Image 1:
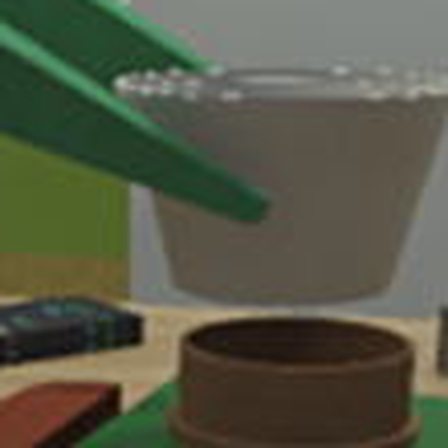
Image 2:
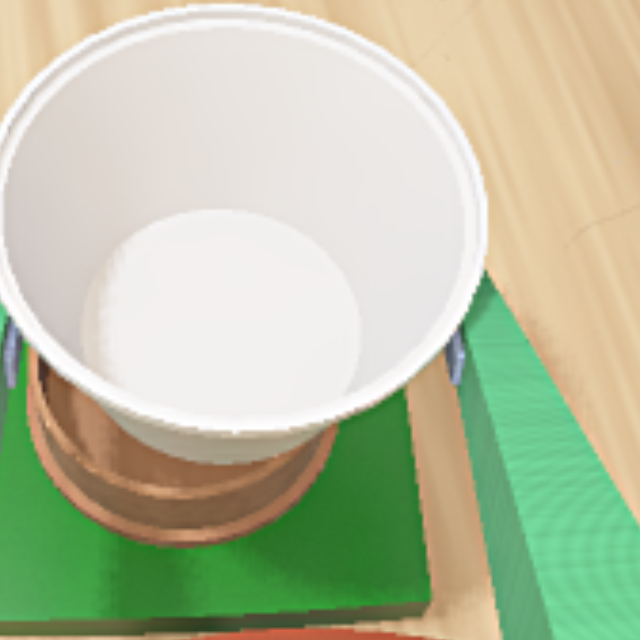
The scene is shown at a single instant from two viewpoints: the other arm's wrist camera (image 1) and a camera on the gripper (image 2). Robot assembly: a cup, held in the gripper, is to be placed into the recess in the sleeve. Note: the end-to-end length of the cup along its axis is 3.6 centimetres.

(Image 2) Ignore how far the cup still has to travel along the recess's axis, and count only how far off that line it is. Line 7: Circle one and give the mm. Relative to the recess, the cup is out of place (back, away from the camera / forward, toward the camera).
Forward, toward the camera, 2 mm
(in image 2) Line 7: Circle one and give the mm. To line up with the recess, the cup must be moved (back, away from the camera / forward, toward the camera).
Back, away from the camera, 2 mm
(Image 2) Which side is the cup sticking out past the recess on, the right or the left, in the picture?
right
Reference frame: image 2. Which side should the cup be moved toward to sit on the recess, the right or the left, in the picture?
left
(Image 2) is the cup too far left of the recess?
no
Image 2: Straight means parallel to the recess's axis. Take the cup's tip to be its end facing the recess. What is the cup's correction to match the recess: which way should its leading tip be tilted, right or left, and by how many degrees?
Right, 2 degrees
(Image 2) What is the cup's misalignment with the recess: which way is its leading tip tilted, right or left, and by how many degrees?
Left, 2 degrees
